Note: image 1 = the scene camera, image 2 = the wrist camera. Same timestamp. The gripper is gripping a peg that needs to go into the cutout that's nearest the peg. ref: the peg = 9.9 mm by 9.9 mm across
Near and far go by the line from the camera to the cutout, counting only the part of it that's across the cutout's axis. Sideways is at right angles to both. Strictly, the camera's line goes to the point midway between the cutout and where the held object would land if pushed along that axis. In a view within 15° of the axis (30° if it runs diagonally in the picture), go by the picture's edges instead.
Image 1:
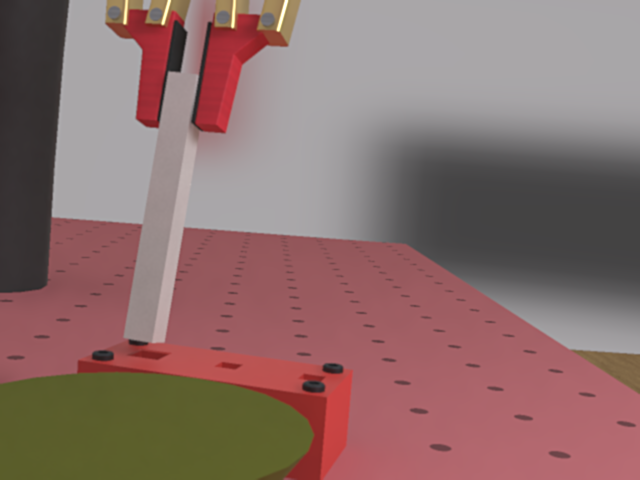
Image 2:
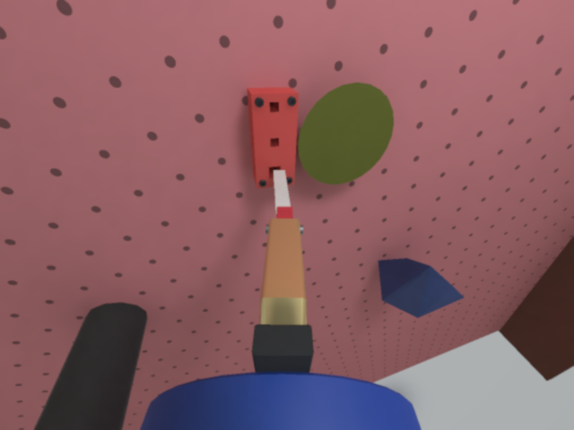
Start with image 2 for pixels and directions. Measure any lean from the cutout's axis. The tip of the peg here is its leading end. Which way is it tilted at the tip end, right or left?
right
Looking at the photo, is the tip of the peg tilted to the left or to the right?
To the right.
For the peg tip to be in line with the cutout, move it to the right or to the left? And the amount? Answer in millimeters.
left, 2 mm
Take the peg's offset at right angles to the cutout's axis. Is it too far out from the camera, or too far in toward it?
Too far out from the camera, 2 mm.
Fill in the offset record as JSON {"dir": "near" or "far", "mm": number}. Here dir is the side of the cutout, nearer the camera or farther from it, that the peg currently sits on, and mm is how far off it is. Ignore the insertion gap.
{"dir": "far", "mm": 2}
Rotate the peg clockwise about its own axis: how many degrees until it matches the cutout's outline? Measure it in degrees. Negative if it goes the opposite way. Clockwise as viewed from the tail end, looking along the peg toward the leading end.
0
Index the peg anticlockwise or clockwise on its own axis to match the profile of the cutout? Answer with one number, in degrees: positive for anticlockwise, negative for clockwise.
0
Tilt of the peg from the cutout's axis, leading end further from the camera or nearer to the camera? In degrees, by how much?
further, 5 degrees
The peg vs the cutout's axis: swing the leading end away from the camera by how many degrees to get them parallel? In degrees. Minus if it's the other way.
-5
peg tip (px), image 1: (144, 340)
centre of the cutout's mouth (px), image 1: (149, 354)
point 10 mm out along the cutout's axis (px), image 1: (151, 323)
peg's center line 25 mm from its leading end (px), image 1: (157, 263)
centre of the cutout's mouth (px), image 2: (274, 172)
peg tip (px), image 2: (279, 175)
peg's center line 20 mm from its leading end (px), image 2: (280, 186)
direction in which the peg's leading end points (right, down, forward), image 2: [-0.07, -0.57, 0.82]
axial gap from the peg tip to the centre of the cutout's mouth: 5 mm
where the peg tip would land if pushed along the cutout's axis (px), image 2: (277, 172)
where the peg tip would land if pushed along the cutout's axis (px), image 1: (143, 355)
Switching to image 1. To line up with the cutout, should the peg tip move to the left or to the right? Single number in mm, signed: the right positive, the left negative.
2
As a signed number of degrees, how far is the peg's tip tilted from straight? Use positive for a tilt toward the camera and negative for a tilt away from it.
+8°
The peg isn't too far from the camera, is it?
No, it isn't.
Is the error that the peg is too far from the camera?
No
